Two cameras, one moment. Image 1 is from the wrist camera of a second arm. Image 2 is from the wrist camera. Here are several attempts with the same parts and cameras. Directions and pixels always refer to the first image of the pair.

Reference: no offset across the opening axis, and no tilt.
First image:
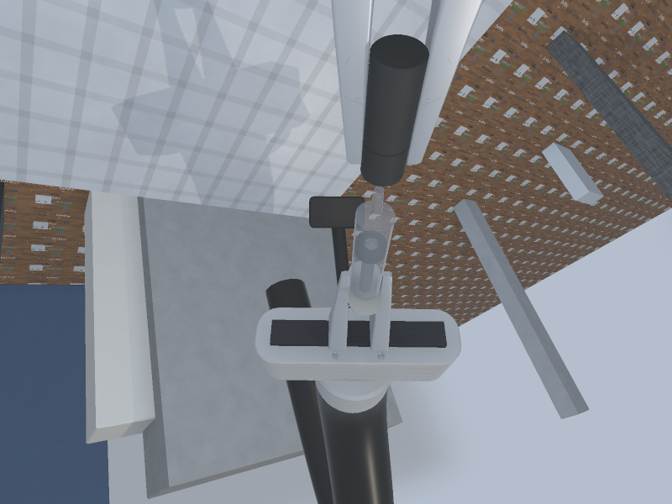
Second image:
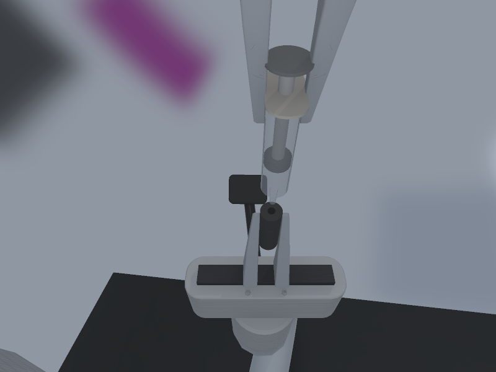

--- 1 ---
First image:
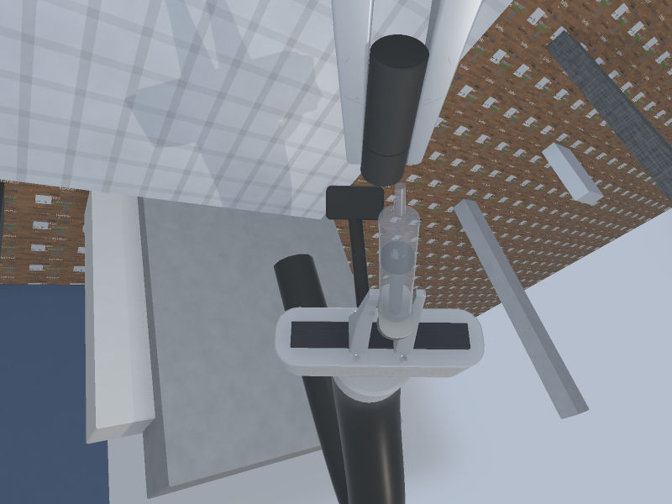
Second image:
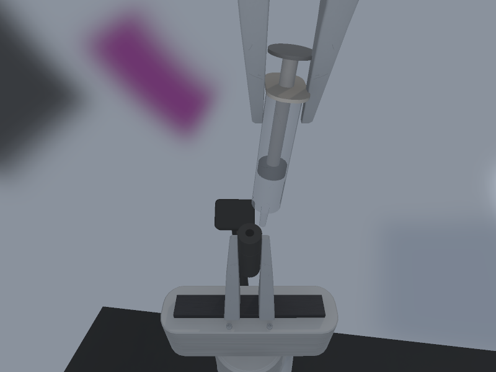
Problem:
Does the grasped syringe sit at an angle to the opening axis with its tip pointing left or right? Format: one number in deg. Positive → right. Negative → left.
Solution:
-7.2

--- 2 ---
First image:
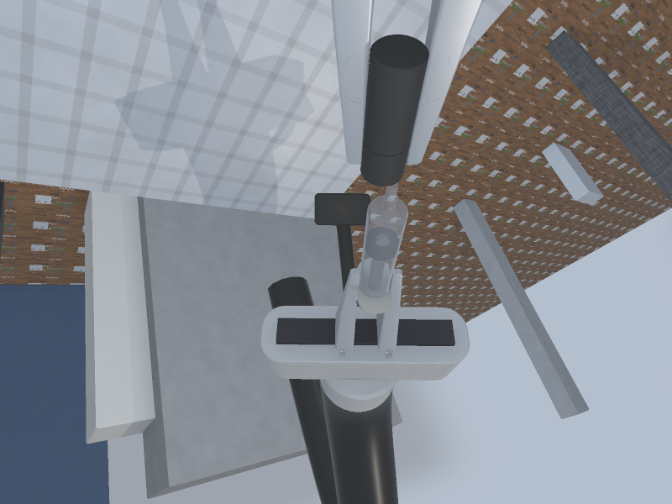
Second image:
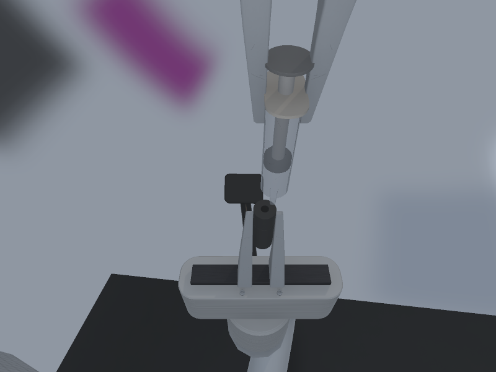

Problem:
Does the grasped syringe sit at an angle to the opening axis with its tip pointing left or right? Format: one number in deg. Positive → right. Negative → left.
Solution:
0.0

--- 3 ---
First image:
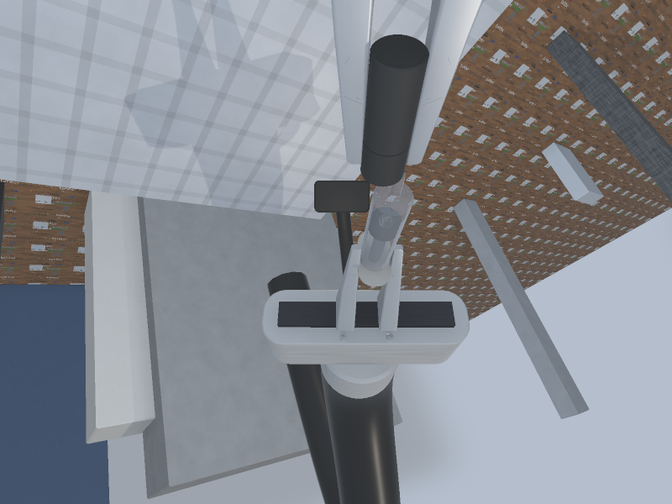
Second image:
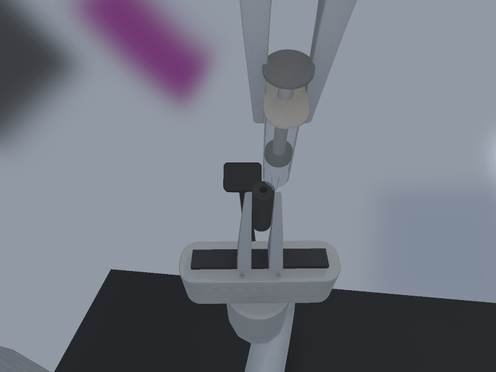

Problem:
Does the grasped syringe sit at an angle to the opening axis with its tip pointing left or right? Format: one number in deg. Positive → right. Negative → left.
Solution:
3.0

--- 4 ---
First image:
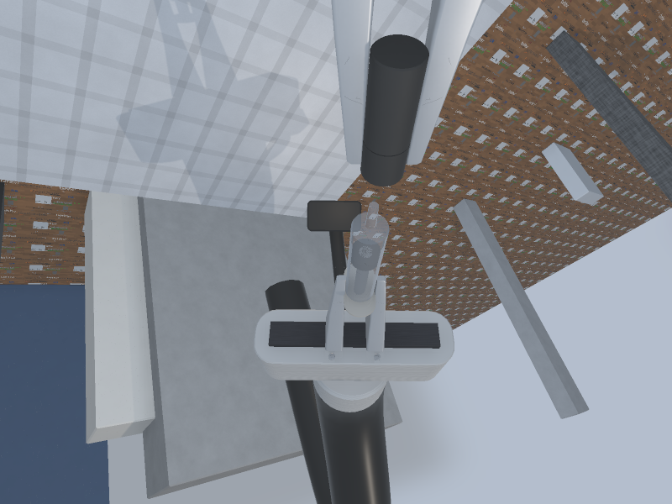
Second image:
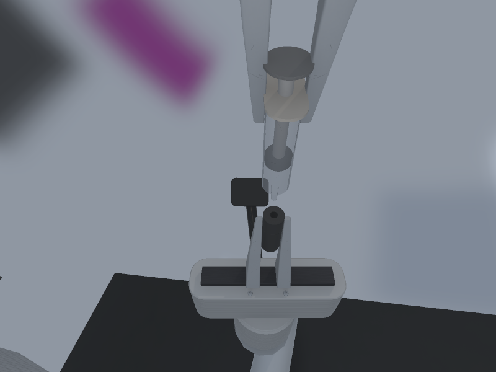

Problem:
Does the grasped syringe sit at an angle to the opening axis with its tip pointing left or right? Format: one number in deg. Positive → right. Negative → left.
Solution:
1.2

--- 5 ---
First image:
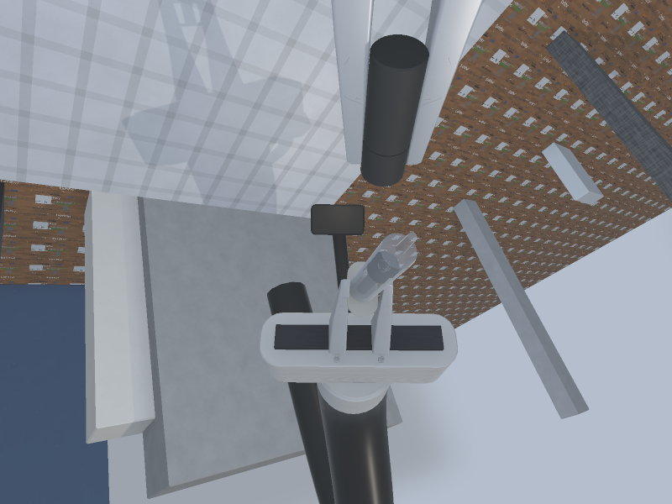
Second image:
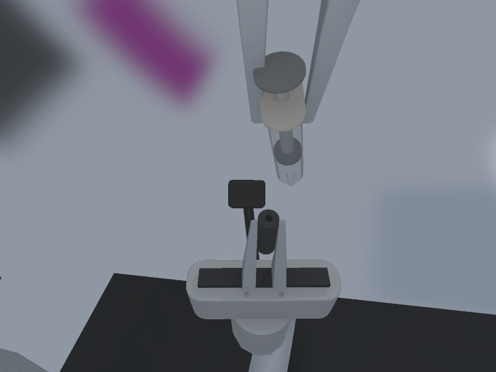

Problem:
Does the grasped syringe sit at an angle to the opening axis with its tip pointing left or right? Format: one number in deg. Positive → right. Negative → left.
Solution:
12.3
